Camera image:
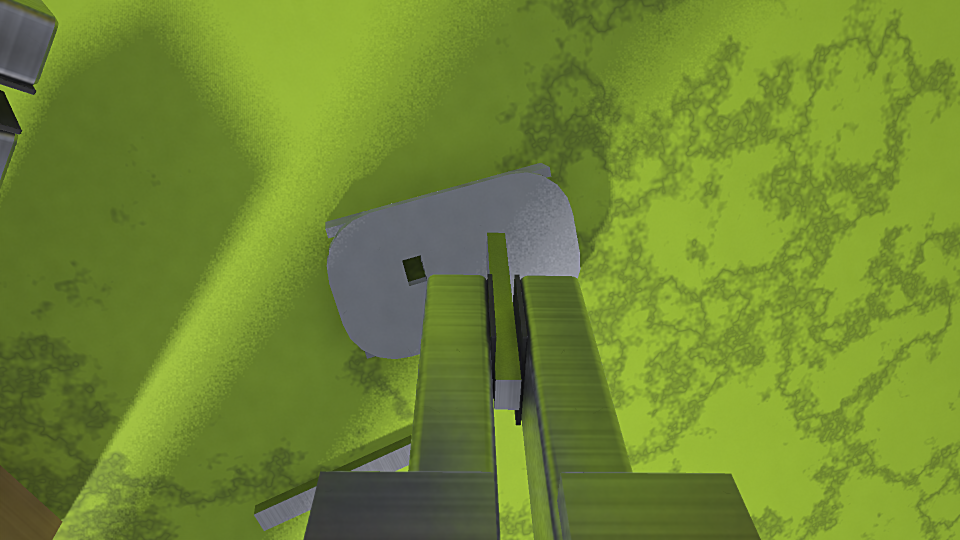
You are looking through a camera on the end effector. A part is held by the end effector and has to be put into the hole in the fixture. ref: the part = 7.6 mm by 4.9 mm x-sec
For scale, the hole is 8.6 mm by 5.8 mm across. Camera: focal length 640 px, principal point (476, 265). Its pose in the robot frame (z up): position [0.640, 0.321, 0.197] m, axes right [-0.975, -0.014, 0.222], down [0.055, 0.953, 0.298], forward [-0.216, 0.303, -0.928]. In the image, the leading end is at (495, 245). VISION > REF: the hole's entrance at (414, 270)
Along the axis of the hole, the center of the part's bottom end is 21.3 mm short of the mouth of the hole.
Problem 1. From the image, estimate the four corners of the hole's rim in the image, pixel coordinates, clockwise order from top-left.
(401, 260), (420, 255), (427, 280), (409, 286)
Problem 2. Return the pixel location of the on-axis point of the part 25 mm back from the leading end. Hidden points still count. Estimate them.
(499, 295)
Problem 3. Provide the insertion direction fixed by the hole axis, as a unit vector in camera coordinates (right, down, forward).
[-0.22, -0.30, 0.93]
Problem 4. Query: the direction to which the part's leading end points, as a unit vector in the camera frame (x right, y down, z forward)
[-0.01, -0.51, 0.86]
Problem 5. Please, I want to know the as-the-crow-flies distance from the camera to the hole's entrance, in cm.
19.6 cm
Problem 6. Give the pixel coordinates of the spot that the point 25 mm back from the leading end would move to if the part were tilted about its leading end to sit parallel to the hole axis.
(521, 273)
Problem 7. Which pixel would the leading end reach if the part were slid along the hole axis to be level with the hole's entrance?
(478, 226)
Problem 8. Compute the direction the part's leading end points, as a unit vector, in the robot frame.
[-0.20, -0.23, -0.95]
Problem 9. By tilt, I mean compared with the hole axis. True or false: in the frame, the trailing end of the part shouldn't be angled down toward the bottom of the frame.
True
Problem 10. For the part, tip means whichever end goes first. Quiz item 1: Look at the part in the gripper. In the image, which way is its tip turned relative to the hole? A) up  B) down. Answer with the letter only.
A
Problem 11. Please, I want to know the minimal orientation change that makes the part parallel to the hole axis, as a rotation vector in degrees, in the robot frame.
[13, -12, 0]
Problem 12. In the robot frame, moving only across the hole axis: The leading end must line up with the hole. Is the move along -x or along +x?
+x
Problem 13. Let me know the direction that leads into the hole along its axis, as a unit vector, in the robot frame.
[0.00, 0.00, -1.00]
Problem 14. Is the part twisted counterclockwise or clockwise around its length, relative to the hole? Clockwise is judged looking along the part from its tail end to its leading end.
Clockwise
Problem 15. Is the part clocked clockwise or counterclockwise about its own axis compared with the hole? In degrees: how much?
12.7° clockwise
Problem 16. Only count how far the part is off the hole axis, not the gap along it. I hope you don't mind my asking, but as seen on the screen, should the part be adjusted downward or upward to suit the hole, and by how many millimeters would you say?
Downward, 12.8 mm
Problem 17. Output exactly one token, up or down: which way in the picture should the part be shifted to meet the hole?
down
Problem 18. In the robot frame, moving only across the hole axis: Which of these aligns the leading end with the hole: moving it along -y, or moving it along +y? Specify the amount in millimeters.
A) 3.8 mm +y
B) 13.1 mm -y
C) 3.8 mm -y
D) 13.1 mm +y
D
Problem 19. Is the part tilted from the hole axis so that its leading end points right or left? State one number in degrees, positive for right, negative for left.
11.7
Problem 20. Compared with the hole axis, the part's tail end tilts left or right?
Left
